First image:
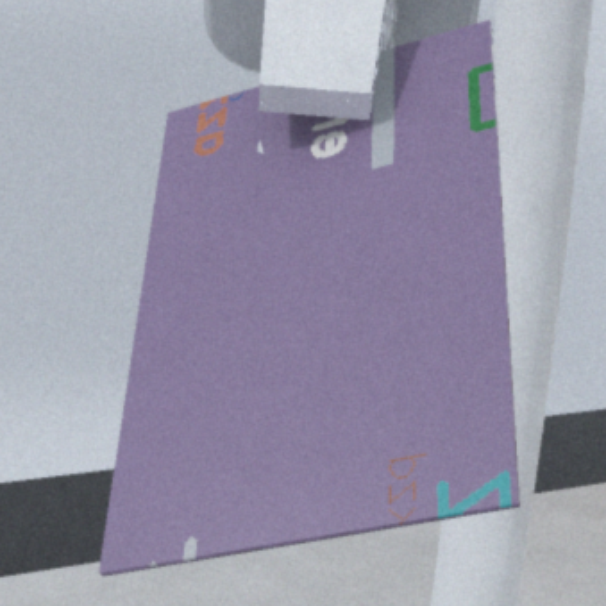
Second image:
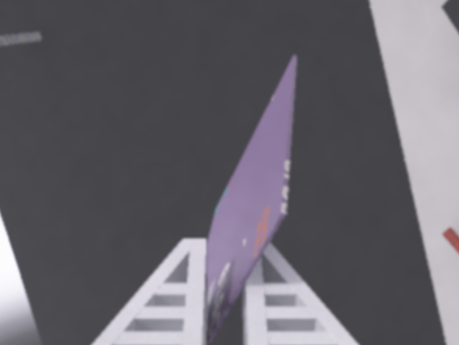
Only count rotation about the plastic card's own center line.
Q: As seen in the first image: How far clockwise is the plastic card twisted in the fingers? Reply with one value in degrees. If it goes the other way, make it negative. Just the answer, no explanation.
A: -23.8
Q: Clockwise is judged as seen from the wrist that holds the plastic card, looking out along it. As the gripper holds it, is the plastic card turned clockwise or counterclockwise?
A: Clockwise
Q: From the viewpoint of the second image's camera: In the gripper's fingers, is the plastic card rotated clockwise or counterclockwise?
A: Clockwise
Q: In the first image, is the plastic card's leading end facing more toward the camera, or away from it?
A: Toward
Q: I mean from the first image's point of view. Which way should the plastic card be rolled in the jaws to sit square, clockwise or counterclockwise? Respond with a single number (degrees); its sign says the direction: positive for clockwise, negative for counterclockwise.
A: 23.8
